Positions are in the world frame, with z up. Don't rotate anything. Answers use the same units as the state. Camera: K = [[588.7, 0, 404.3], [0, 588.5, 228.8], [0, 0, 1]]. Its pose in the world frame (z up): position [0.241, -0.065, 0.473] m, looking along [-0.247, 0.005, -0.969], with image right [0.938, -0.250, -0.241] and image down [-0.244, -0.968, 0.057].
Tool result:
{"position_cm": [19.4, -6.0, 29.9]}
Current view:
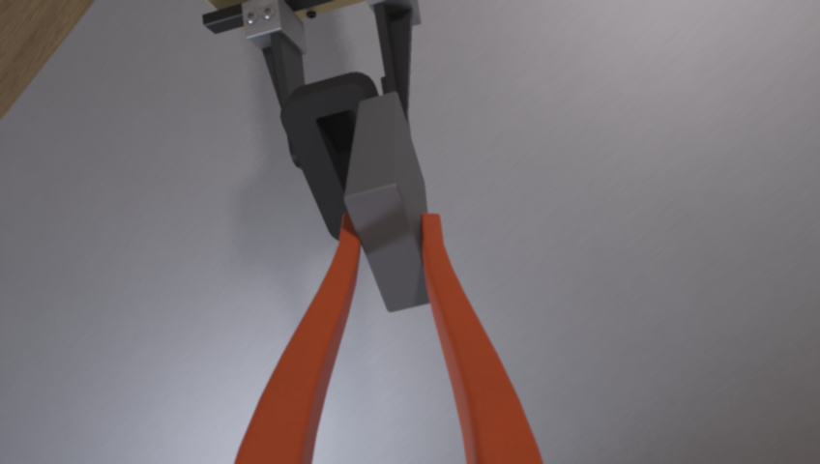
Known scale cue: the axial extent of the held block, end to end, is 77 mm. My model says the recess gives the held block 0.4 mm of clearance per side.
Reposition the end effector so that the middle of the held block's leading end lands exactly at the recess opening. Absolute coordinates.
[17.5, -6.1, 29.6]
